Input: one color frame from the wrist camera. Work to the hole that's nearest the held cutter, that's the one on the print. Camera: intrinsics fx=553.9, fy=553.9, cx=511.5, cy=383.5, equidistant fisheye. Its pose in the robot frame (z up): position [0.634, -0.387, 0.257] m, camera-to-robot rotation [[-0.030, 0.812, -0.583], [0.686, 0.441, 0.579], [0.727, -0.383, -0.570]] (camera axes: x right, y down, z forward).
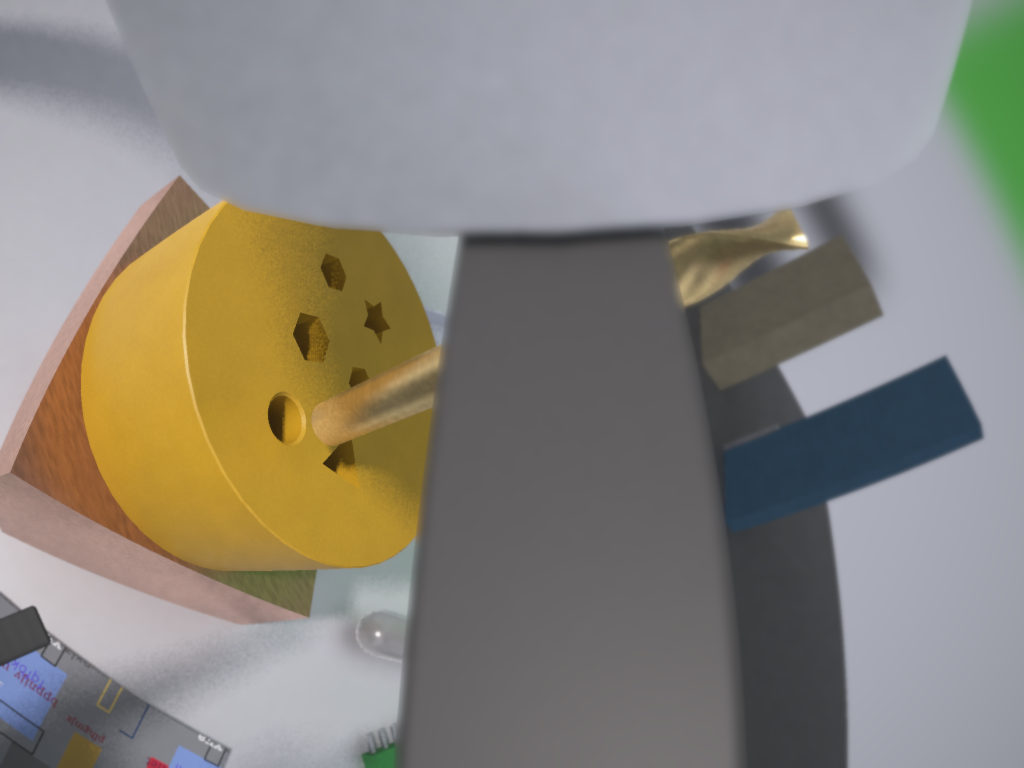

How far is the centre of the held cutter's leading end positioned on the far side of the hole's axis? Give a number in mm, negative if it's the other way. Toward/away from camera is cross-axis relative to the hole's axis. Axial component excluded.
3.8

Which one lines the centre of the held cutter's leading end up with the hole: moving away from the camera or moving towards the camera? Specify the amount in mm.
towards, 3.8 mm

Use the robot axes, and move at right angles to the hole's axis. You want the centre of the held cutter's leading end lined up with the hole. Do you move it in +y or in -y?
-y

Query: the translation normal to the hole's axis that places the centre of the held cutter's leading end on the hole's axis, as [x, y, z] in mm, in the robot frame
[-0.3, -5.0, 1.7]

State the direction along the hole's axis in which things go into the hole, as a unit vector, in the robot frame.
[0.00, -0.33, -0.94]

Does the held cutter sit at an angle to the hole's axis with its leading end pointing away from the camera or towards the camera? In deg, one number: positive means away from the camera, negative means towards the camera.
9

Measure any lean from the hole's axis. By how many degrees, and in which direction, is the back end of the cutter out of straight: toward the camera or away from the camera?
9°, toward the camera

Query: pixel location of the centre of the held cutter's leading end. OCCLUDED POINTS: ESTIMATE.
(326, 425)

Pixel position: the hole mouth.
(287, 418)

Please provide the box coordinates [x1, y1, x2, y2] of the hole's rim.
[270, 394, 304, 442]

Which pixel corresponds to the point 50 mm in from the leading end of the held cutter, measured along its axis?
(501, 348)

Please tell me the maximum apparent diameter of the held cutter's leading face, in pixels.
36 px

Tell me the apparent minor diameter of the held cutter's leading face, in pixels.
26 px

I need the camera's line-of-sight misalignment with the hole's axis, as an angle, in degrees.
46°

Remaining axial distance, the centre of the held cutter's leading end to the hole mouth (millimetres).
8.2 mm

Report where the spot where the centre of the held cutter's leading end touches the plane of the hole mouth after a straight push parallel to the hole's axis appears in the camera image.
(301, 431)
